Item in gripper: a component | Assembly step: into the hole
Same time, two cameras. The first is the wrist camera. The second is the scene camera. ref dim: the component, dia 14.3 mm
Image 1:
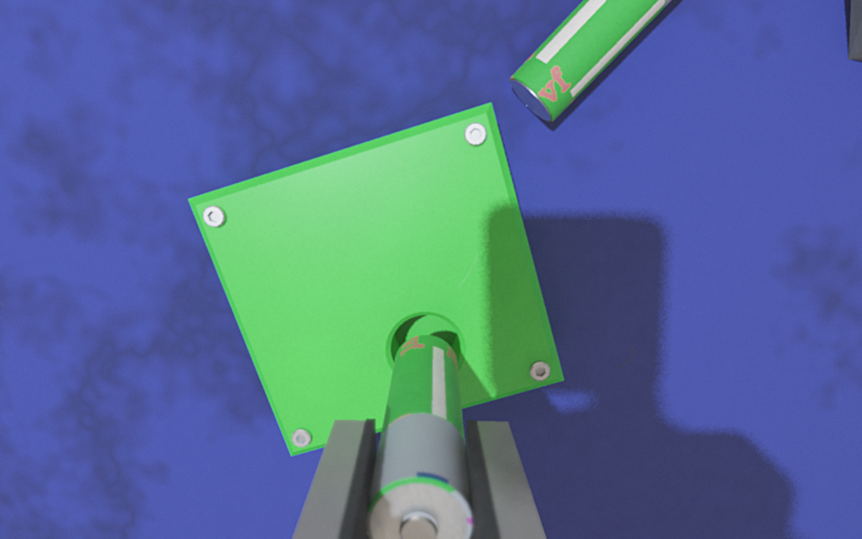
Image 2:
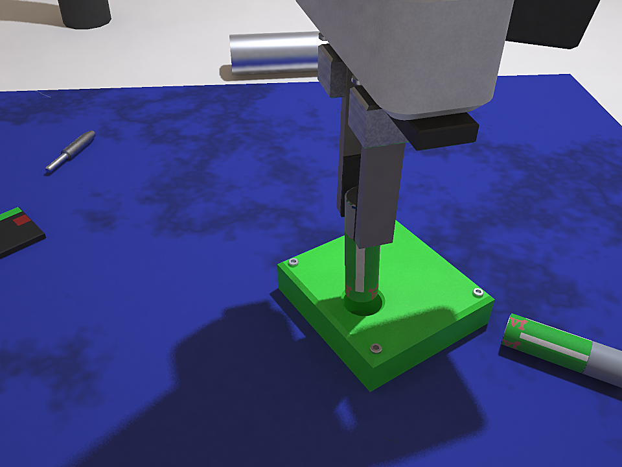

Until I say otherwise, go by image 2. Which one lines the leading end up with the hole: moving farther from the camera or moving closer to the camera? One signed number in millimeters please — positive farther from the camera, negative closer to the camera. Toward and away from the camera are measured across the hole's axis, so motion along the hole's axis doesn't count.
0.4
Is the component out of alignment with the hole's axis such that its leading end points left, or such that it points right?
Right
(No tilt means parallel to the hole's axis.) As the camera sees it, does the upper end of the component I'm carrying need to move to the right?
Yes
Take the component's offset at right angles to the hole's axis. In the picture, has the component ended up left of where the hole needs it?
Yes
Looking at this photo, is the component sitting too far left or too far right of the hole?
It's sitting too far left.
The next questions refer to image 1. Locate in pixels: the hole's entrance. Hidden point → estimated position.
(425,350)
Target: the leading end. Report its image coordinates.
(425,363)
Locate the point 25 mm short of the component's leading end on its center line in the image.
(423,422)
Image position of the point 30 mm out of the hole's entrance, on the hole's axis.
(426,410)
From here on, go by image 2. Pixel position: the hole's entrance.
(362,299)
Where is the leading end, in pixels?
(361,291)
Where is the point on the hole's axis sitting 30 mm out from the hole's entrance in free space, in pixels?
(367,247)
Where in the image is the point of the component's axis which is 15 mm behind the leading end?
(362,265)
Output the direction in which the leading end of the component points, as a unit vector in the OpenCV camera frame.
[0.04, 0.78, 0.63]
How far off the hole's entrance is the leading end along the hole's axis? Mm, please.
5.6 mm
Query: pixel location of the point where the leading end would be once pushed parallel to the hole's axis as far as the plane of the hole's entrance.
(360,300)
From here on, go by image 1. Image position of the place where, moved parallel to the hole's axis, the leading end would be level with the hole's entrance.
(425,354)
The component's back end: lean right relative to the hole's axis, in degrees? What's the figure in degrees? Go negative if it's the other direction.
-1
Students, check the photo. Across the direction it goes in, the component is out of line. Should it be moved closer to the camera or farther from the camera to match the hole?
Closer
